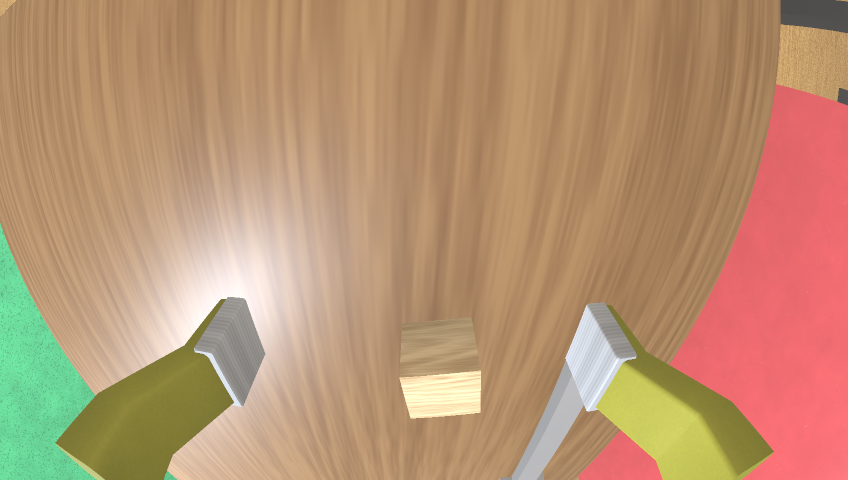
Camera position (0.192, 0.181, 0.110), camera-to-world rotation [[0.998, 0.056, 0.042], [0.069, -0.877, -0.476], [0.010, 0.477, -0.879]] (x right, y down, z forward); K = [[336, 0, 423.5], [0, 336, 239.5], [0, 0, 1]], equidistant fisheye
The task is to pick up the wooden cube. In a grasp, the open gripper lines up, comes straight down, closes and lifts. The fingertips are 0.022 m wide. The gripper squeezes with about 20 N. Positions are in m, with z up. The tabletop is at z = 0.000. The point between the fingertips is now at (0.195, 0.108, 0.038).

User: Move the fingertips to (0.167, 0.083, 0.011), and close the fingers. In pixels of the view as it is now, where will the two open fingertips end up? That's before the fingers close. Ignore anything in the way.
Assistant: (234, 319) and (470, 331)

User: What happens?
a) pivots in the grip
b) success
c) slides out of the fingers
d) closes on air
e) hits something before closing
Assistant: e
